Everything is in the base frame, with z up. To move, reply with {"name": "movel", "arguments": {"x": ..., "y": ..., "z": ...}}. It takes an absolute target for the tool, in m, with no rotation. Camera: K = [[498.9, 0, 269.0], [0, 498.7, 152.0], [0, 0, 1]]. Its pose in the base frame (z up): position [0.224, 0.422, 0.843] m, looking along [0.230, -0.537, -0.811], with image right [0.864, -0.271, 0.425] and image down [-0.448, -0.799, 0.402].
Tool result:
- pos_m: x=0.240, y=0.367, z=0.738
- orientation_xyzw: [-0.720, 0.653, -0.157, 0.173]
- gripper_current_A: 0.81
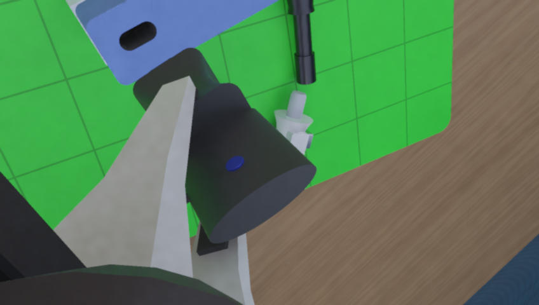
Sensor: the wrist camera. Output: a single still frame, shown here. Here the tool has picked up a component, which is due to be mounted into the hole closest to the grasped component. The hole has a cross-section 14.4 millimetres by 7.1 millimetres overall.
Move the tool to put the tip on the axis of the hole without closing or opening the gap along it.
{"name": "movel", "arguments": {"x": 0.240, "y": 0.372, "z": 0.738}}

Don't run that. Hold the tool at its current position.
{"name": "movel", "arguments": {"x": 0.240, "y": 0.367, "z": 0.738}}

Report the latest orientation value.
[-0.720, 0.653, -0.157, 0.173]
